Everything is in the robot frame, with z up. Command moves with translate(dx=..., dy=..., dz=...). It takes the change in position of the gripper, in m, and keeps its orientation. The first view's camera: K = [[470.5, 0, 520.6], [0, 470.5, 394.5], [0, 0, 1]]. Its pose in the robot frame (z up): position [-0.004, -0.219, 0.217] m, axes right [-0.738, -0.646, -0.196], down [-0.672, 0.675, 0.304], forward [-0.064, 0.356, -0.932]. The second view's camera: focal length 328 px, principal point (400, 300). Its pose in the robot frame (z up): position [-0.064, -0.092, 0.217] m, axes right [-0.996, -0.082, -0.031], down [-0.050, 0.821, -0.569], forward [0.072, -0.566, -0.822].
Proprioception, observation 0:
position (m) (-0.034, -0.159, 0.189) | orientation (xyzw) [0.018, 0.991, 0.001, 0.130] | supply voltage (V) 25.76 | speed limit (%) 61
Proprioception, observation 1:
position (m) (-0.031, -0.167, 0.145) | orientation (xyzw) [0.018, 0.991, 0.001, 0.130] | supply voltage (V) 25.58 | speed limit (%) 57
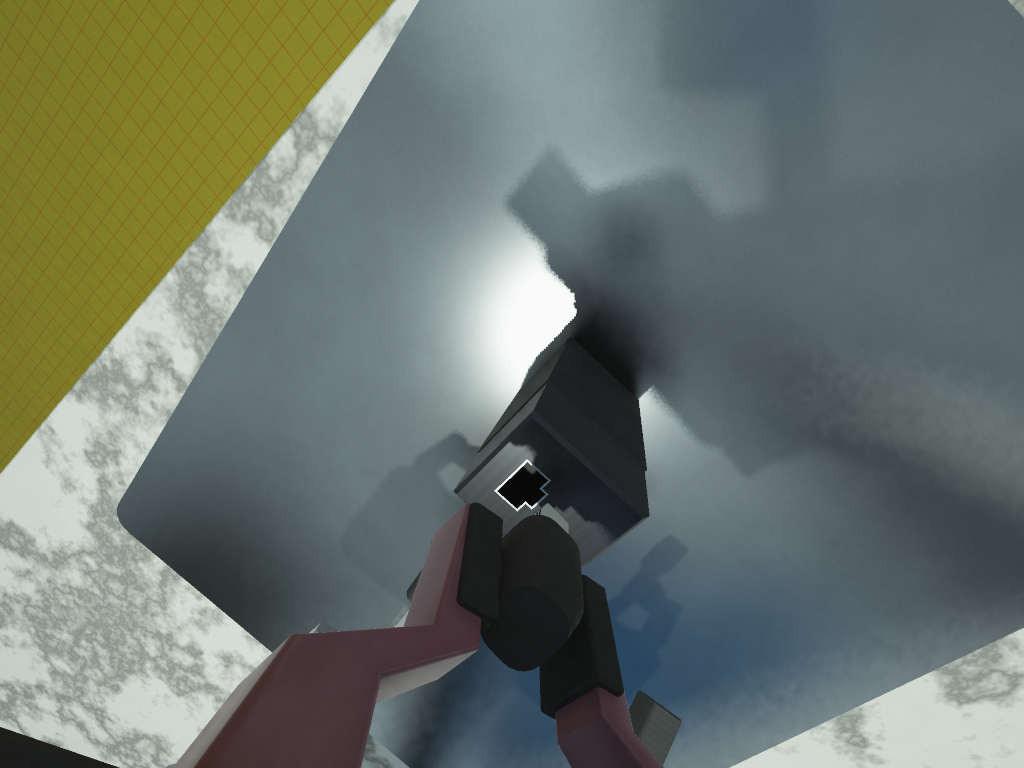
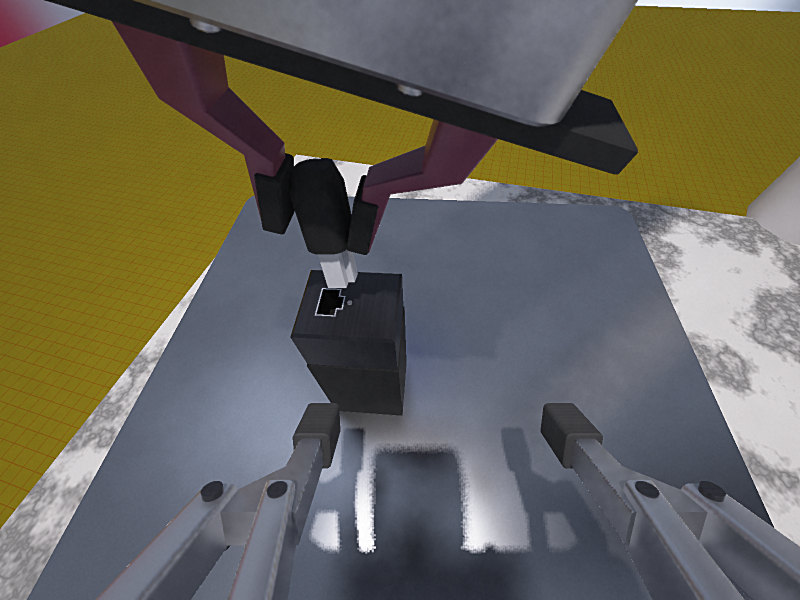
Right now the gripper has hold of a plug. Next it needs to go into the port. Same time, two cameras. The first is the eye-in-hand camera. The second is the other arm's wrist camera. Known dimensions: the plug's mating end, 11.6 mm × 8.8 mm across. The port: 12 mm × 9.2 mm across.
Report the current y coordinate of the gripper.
-0.167

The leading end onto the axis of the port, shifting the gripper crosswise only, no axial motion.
translate(dx=0.007, dy=0.002, dz=0.000)

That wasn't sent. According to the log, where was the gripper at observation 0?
(-0.034, -0.159, 0.189)
